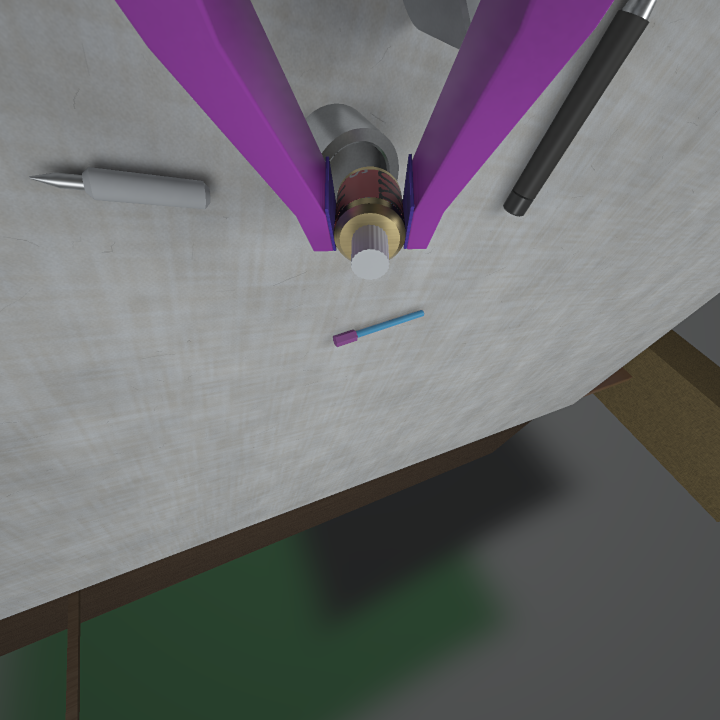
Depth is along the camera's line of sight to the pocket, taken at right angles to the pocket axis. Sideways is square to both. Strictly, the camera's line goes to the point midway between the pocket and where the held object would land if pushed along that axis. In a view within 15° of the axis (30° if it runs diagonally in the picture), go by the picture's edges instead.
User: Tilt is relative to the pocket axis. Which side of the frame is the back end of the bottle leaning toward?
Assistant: Left
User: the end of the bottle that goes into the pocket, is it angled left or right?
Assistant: right
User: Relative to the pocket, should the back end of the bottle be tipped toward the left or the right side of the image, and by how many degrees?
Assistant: Toward the right side, 20 degrees
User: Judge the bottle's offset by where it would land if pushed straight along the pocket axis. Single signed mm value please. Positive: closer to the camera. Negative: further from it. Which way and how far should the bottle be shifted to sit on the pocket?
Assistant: -1.3
